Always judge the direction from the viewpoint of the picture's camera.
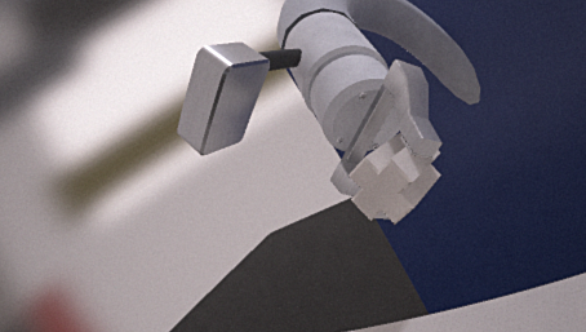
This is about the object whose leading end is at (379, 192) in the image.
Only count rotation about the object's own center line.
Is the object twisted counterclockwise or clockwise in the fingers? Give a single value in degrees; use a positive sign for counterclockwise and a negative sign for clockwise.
-10.6
